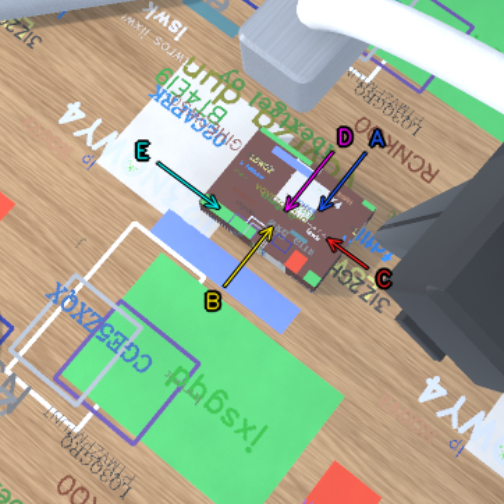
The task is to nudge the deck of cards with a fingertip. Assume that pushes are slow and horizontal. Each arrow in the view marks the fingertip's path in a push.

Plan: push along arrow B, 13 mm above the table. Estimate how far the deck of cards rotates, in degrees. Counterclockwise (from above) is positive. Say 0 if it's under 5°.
0
